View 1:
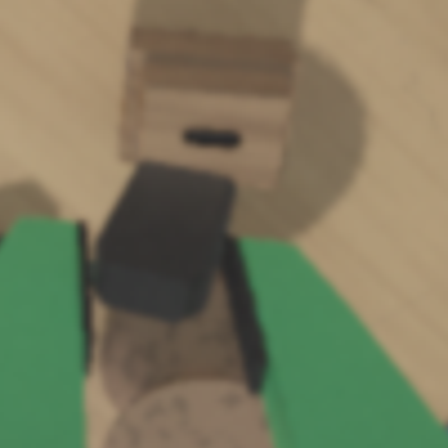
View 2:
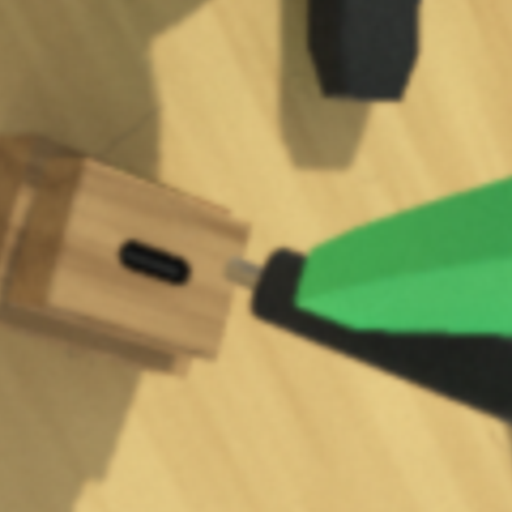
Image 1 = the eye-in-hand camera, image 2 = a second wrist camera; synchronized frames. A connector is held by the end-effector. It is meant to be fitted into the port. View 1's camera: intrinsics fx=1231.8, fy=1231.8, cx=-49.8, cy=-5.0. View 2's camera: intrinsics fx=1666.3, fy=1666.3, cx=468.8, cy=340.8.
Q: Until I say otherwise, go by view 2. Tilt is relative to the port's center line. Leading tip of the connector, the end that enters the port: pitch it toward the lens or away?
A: Away
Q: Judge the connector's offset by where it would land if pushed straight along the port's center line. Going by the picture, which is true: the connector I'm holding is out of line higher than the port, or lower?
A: lower
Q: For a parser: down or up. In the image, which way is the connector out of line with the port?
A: down
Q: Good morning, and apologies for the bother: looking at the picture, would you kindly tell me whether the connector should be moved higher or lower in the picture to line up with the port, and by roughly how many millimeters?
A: Higher, by 0.7 mm
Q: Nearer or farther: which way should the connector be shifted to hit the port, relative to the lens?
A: Nearer
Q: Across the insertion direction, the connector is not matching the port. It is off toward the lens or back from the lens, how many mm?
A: Back from the lens, 3.9 mm.
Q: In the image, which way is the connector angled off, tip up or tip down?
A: Tip up
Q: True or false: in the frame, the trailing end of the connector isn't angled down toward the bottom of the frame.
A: False
